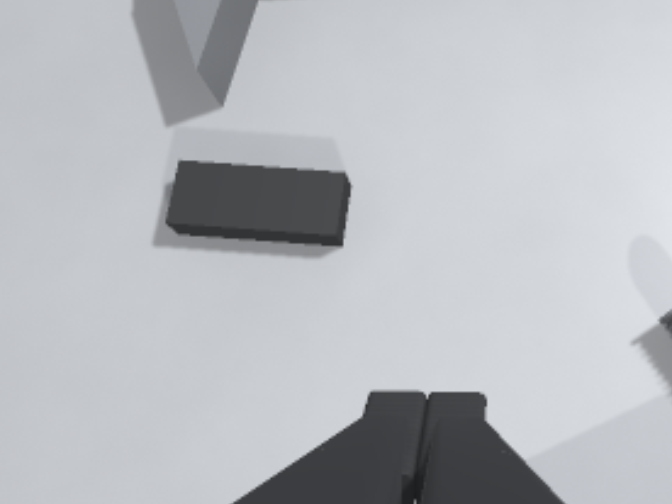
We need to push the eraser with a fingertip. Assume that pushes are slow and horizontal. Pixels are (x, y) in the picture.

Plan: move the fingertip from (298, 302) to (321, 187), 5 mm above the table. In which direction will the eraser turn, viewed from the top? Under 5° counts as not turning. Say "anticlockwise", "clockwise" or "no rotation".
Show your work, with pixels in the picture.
In the picture, it goes mostly up.
The center of mass is at (261, 203).
The push's line passes right of the center of mass.
Pushing up, right of the center of mass, turns it counterclockwise.
Answer: anticlockwise
